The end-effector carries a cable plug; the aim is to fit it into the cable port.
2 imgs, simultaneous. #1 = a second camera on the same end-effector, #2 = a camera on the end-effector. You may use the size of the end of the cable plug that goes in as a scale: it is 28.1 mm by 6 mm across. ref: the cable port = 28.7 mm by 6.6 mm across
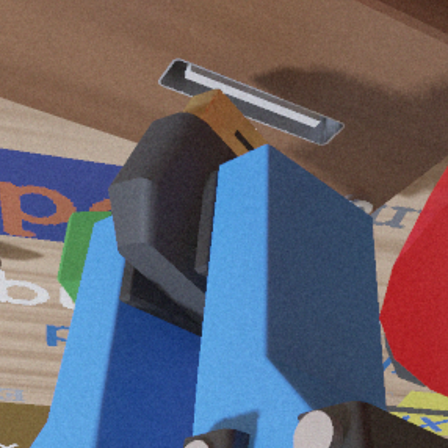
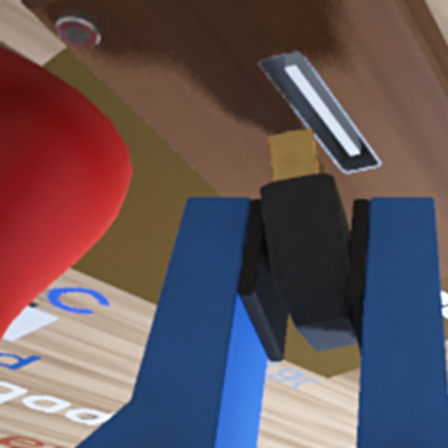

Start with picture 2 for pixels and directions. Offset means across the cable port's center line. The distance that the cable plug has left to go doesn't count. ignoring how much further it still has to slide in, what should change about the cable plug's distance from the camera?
make it farther
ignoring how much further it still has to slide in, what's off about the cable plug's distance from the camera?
it's too close
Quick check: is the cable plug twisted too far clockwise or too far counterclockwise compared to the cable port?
clockwise
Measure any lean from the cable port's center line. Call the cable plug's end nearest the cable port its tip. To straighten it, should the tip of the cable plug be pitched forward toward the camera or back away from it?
The tip should be pitched back away from the camera.
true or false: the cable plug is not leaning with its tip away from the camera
true
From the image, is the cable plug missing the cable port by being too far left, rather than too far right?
Yes
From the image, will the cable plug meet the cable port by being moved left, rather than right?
No
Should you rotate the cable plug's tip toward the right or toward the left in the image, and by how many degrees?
Toward the right, 15°
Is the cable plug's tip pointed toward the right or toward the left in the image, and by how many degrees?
Toward the left, 15°
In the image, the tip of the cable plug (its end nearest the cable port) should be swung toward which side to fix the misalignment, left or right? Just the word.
right
